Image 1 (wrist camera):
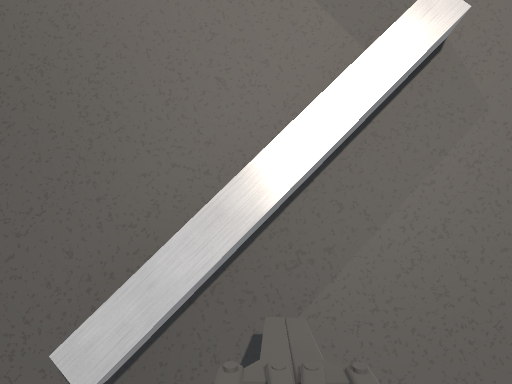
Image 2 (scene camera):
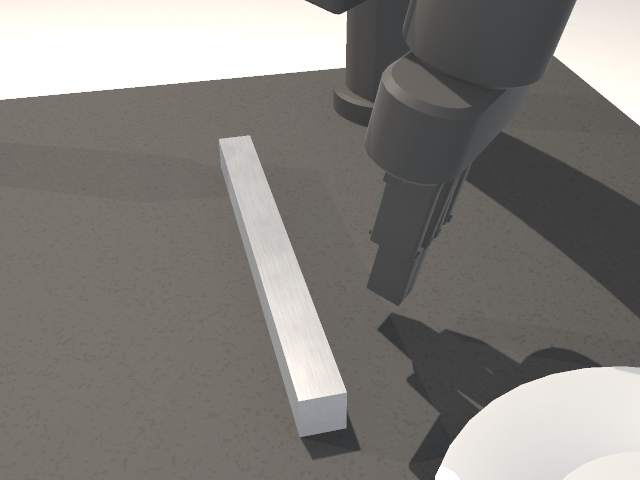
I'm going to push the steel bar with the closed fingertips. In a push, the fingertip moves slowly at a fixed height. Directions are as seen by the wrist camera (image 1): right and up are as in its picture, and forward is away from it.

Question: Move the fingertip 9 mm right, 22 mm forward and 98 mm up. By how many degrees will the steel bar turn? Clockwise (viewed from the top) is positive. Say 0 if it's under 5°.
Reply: 0

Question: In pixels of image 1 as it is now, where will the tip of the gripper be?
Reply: (297, 135)

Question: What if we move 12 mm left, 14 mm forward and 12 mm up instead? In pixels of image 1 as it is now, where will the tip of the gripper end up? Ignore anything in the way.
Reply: (258, 304)

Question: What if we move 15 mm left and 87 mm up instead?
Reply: (251, 150)

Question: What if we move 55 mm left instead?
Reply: (164, 340)
